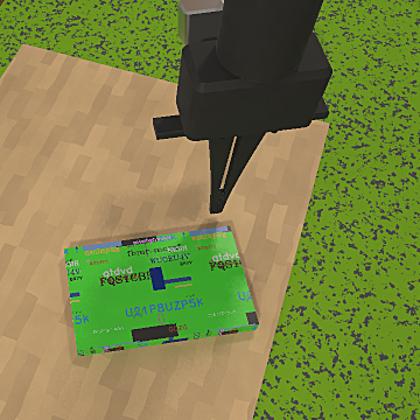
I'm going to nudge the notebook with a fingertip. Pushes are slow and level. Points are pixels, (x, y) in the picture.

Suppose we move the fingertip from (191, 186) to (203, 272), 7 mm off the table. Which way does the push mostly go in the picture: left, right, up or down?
down

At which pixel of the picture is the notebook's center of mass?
(157, 288)

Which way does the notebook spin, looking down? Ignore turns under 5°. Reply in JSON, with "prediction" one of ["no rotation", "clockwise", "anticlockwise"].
{"prediction": "clockwise"}
